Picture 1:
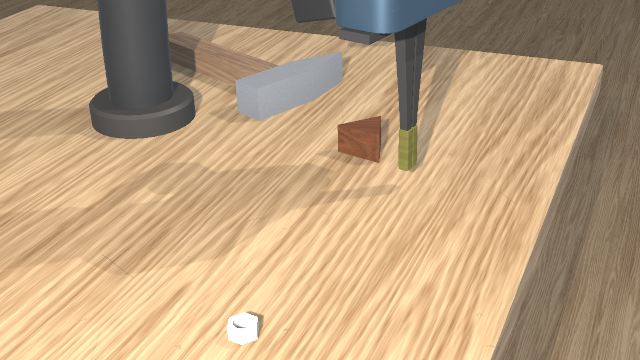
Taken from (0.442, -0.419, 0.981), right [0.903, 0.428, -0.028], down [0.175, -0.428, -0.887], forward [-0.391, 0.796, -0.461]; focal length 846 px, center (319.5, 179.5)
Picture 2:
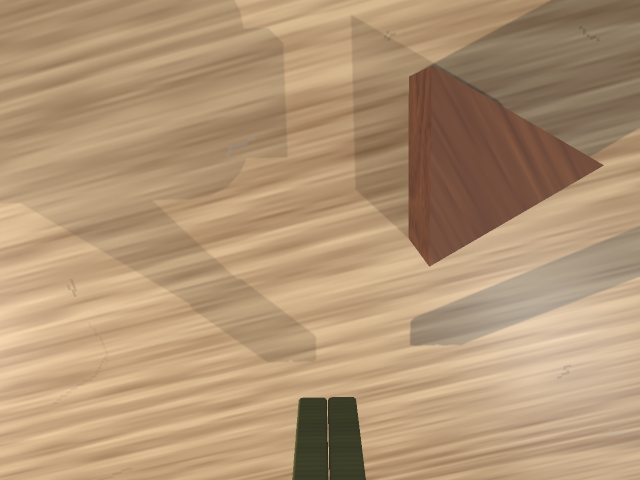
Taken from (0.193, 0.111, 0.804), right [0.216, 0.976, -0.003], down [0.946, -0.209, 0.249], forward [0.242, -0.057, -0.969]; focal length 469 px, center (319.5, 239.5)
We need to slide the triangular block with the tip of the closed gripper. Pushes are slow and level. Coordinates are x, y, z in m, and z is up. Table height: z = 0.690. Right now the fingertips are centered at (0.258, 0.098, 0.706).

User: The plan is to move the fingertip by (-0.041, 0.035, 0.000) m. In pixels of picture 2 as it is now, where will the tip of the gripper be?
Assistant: (447, 212)

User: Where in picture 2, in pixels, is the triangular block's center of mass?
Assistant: (469, 163)

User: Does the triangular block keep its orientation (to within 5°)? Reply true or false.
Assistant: true
